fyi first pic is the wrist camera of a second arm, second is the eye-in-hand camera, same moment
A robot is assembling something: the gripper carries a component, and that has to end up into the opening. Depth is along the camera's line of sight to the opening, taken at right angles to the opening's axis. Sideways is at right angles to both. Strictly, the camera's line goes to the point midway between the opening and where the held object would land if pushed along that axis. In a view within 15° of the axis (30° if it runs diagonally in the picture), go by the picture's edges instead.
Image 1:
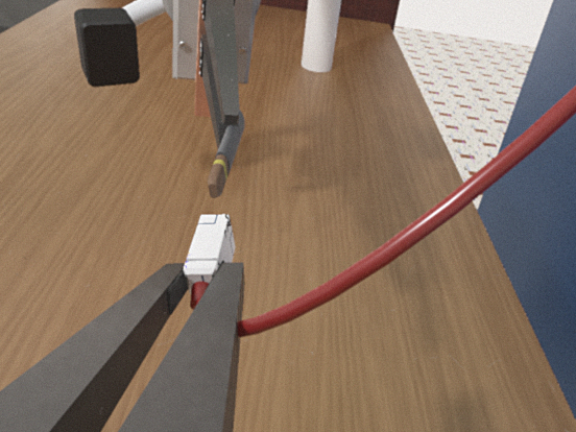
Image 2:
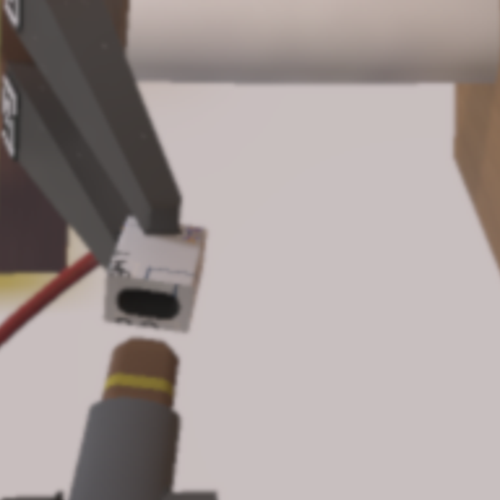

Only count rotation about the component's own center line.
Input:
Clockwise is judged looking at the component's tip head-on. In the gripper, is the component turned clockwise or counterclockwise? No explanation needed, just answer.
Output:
counterclockwise
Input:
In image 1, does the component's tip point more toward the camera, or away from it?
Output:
toward
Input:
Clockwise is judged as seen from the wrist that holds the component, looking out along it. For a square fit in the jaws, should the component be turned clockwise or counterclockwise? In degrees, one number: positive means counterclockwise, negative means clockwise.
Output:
13.6
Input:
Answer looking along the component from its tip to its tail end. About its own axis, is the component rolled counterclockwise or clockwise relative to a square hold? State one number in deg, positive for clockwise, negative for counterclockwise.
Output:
-13.6
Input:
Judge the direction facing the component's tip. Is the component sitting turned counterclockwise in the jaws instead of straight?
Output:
yes
